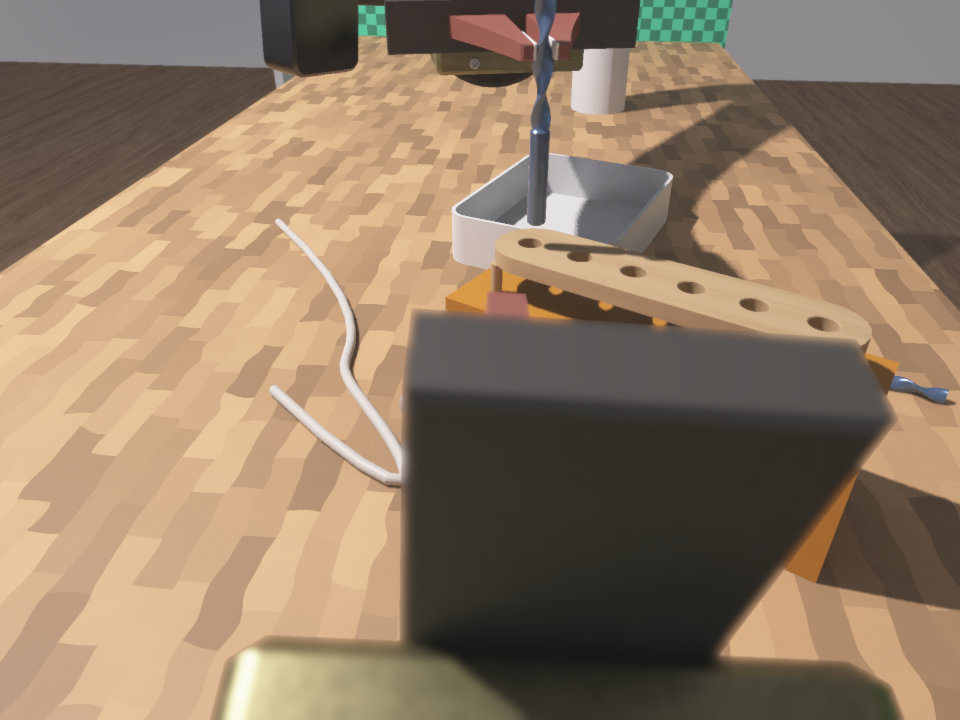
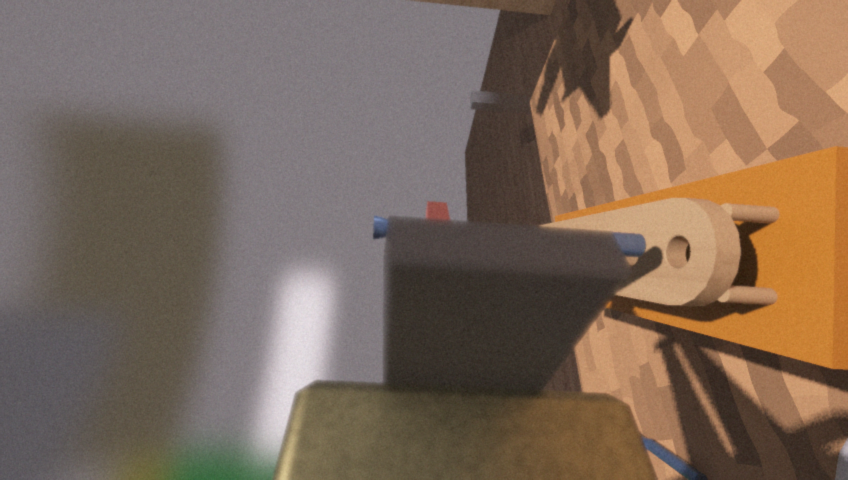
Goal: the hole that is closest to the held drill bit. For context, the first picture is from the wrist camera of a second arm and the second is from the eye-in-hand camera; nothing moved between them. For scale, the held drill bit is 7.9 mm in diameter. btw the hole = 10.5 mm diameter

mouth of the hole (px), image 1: (530, 242)
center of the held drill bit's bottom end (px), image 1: (536, 223)
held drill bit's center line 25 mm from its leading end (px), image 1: (538, 164)
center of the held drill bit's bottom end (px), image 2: (639, 245)
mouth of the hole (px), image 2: (676, 251)
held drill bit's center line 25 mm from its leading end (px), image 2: (565, 240)
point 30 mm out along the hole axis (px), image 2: (586, 245)
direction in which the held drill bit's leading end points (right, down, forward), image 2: [1.00, 0.07, 0.05]
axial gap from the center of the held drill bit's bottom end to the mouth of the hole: 10.2 mm
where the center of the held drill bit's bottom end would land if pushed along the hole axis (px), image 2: (669, 247)
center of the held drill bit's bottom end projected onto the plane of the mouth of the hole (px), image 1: (535, 245)

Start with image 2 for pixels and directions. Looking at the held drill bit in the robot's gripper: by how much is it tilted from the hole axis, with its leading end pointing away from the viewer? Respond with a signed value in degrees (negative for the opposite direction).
0.0

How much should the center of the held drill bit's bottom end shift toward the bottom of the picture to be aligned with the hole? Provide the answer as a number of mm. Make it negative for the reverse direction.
1.2

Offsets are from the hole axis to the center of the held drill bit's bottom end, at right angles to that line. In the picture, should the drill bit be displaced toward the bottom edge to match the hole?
Yes
